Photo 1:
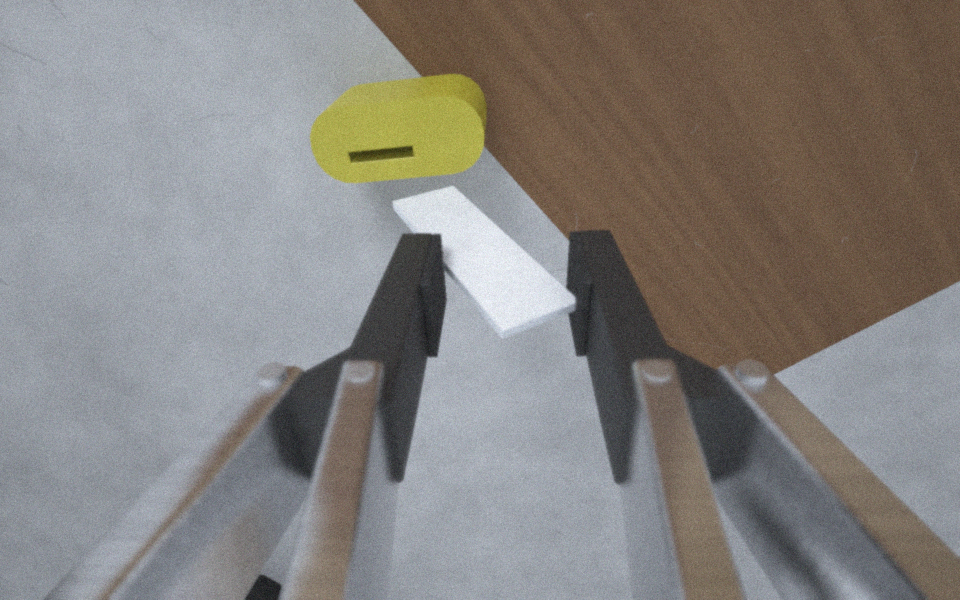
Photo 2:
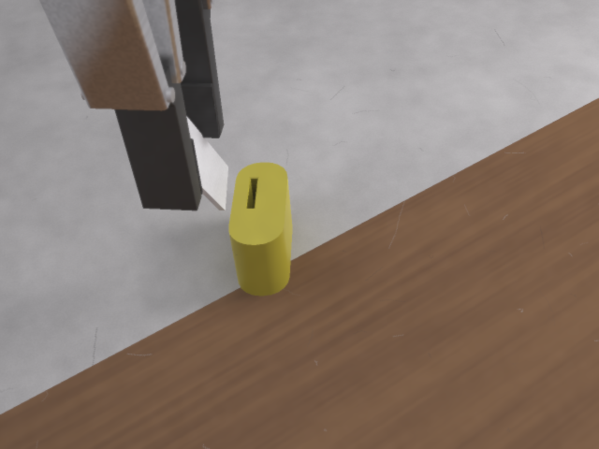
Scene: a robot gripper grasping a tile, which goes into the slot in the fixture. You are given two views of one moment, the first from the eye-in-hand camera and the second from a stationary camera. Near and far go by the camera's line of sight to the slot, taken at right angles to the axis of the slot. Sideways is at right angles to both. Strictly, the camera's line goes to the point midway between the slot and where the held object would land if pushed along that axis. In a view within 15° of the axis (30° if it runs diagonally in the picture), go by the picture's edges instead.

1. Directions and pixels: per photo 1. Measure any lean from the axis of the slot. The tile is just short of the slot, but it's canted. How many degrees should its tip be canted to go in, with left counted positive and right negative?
-29°
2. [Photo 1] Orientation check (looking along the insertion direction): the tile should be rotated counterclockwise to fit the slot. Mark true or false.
True
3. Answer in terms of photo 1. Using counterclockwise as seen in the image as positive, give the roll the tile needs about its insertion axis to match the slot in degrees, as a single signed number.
4
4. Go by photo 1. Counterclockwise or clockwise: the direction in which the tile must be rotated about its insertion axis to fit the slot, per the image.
counterclockwise
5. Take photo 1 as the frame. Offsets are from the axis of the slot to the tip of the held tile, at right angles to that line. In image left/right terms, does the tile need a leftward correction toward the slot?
Yes
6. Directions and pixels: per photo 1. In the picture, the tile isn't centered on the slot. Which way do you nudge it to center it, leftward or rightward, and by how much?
Leftward, 18.2 mm
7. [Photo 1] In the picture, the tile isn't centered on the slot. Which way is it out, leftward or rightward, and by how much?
Rightward, 18.2 mm
